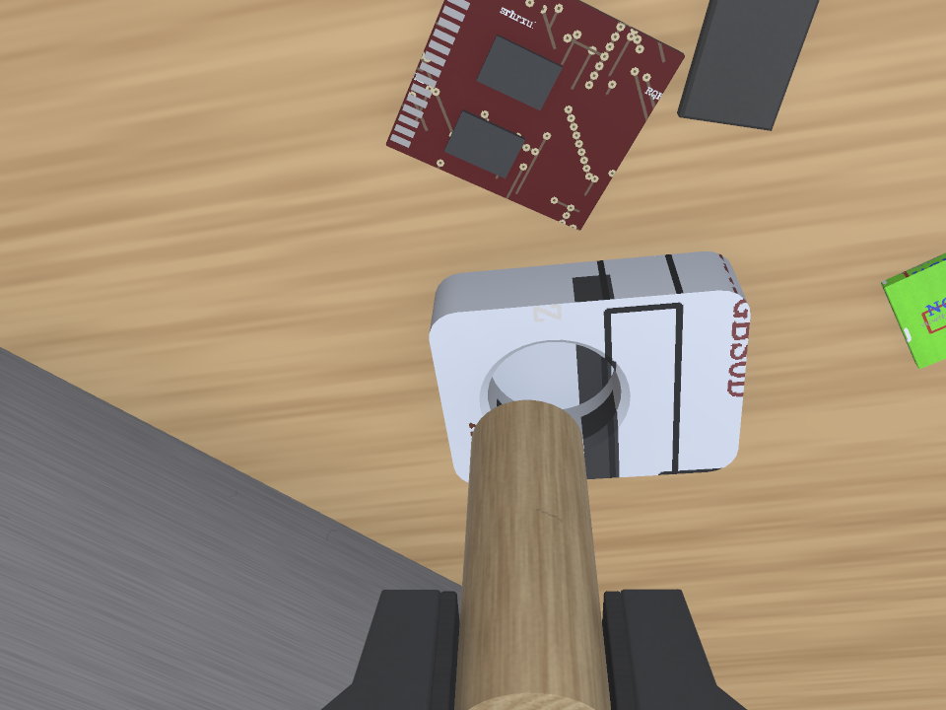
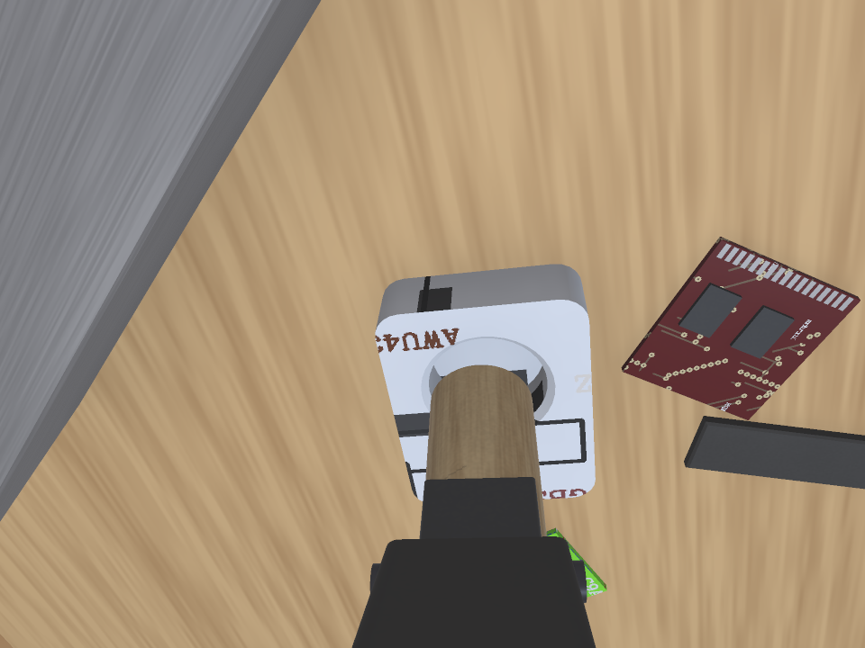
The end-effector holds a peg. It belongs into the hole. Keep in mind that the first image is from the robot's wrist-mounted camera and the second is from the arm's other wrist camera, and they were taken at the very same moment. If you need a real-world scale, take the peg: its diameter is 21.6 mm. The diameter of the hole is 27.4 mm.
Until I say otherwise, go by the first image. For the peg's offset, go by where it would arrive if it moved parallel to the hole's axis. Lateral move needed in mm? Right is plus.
5.8 mm
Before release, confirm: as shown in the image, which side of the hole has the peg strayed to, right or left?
Left
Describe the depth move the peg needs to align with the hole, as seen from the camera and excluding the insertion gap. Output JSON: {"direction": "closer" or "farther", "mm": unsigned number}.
{"direction": "closer", "mm": 1.0}
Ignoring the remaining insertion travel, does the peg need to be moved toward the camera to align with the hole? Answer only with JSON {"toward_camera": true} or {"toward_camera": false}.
{"toward_camera": true}
